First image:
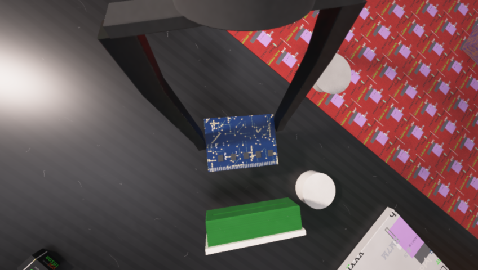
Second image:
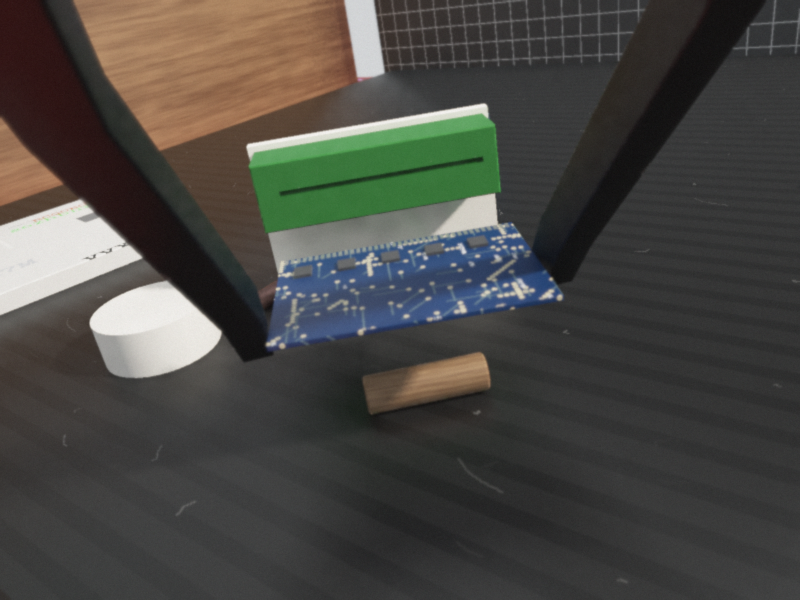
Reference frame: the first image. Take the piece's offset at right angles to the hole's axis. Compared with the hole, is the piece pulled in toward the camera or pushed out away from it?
Pushed out

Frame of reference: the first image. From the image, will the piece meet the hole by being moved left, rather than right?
No
